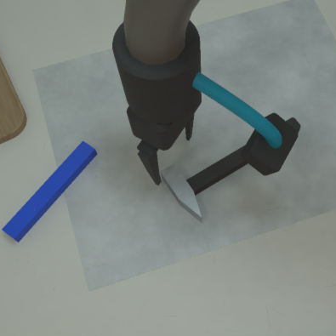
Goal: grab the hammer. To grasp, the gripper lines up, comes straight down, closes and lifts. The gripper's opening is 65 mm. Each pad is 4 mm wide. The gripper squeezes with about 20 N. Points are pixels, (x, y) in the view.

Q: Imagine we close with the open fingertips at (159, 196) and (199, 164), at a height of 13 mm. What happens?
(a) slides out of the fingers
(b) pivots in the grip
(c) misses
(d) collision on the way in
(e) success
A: e
